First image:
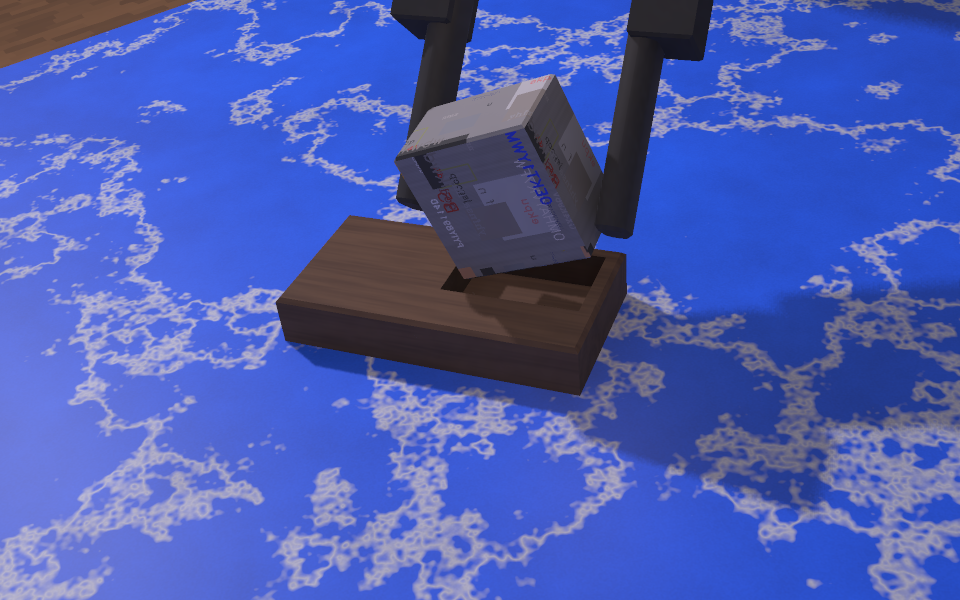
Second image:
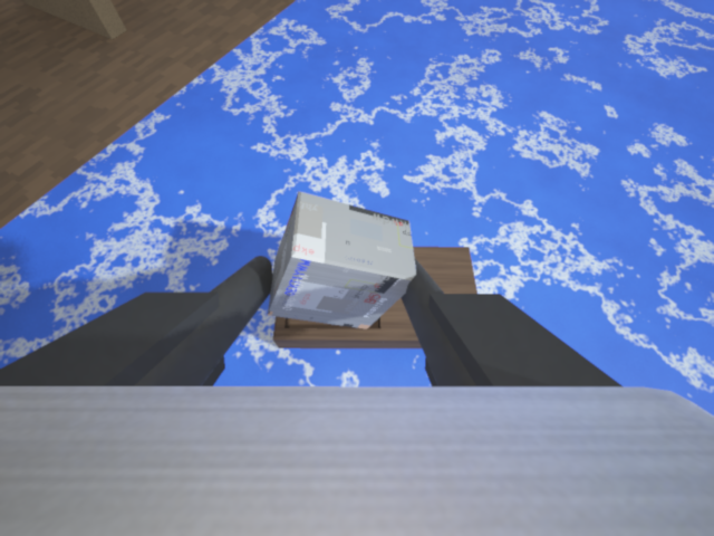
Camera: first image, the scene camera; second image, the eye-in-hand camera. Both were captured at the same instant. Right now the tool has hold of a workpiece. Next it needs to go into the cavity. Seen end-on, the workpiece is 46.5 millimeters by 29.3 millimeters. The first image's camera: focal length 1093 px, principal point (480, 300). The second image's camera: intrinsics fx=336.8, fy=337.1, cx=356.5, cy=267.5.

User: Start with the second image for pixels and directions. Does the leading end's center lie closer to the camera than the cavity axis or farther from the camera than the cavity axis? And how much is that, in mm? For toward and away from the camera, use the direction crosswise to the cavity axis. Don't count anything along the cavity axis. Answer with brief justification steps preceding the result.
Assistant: The second image: leading end at (320, 294), cavity at (333, 300)
The first image: leading end at (540, 241), cavity at (523, 273)
Let g be the gap along the axis, d the offset away from the second image's camera, and s the offset to the right in the second image
s ≈ -6.2 mm
In the second image it looks 3.4 mm out along the axis: 0.38 g + 0.92 d + 0.04 s = 3.4
In the first image it looks 9.6 mm out along the axis: 0.81 g - 0.57 d + 0.12 s = 9.6
Solving: g = 12.1 mm, d = -1.0 mm
=> closer, 1.0 mm
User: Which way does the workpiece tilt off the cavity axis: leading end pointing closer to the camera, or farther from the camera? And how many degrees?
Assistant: closer, 1°
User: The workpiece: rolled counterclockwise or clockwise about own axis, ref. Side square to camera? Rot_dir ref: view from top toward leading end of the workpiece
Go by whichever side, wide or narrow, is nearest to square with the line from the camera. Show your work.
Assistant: Across its leading end, its midline runs from (273, 286) to (363, 301)
Square to the camera, that would run from (280, 269) to (359, 319)
So it's rolled about 26° counterclockwise
=> counterclockwise
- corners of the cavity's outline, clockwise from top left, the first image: (474, 239), (605, 257), (578, 311), (440, 289)
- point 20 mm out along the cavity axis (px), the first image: (519, 222)
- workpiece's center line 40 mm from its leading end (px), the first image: (485, 140)
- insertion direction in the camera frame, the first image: [0.09, 0.80, 0.60]
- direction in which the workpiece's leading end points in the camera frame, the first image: [0.45, 0.75, 0.49]
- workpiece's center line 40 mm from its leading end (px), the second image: (350, 248)
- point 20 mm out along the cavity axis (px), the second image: (331, 283)
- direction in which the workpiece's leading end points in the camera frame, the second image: [-0.37, 0.51, 0.78]
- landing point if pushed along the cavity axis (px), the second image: (322, 304)
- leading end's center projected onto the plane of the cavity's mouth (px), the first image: (542, 272)
